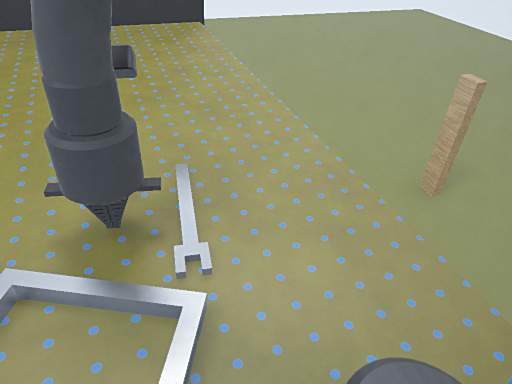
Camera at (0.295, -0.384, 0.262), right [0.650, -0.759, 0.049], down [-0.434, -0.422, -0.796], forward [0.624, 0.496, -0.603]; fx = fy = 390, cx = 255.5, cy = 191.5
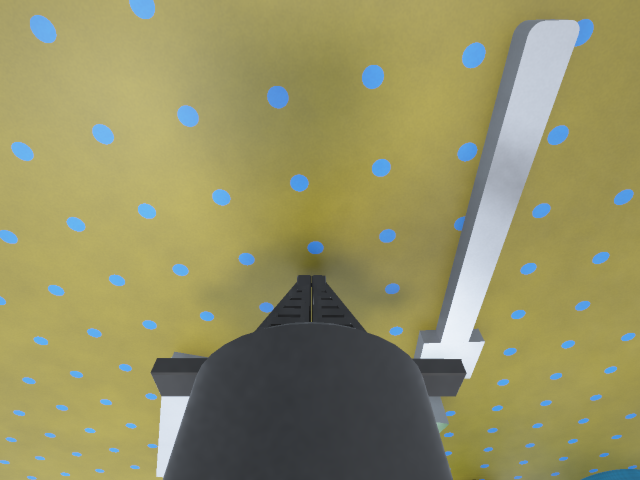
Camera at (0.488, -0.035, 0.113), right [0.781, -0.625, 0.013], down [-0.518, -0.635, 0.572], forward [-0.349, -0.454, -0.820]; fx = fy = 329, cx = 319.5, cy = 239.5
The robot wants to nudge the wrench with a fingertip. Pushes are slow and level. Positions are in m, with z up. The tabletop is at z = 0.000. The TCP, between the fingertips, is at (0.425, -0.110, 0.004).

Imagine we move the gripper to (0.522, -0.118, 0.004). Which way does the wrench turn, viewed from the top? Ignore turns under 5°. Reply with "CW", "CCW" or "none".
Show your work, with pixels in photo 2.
The push goes from (311, 280) to (539, 163).
In photo 2, it goes mostly right.
The center of mass is at (471, 270).
The push's line passes above the center of mass.
Pushing right, above the center of mass, turns it clockwise.
Answer: CW

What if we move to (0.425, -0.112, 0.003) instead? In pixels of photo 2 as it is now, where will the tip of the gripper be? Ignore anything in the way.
(314, 282)

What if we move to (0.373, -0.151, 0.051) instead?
(278, 464)

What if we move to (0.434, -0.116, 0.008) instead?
(336, 284)
